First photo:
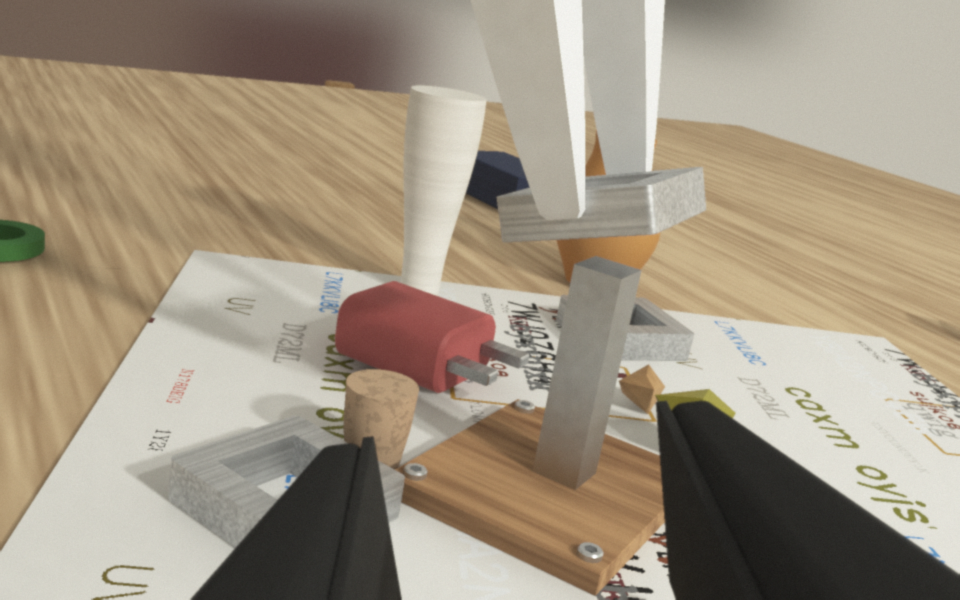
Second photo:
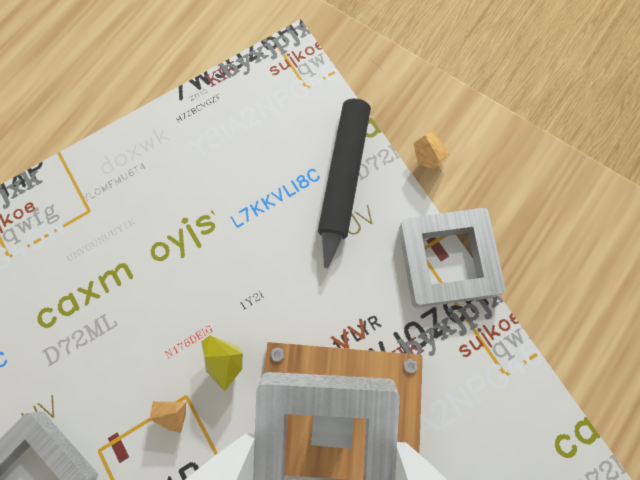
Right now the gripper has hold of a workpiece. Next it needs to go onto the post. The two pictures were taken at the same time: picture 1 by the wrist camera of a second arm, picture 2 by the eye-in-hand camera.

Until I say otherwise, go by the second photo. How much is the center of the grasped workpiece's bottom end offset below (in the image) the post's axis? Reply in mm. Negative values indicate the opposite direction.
3.4
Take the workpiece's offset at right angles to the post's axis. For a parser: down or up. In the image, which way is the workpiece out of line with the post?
down
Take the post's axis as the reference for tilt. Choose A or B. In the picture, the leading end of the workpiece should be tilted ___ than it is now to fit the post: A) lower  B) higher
A
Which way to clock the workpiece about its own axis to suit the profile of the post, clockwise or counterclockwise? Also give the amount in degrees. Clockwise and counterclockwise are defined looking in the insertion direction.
1.7 deg clockwise
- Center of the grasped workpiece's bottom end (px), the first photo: (606, 225)
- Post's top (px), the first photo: (608, 267)
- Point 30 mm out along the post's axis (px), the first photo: (632, 155)
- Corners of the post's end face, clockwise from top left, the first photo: (574, 264), (595, 255), (641, 270), (621, 279)
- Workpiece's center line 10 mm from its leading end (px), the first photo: (602, 188)
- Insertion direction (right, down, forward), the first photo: [-0.16, 0.93, 0.32]
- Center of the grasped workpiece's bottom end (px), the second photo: (325, 439)
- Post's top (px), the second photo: (332, 425)
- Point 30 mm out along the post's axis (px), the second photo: (332, 434)
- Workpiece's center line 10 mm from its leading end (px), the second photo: (324, 454)
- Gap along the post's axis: 10.0 mm
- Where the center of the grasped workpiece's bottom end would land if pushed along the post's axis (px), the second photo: (326, 436)
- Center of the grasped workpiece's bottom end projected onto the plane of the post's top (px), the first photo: (599, 262)
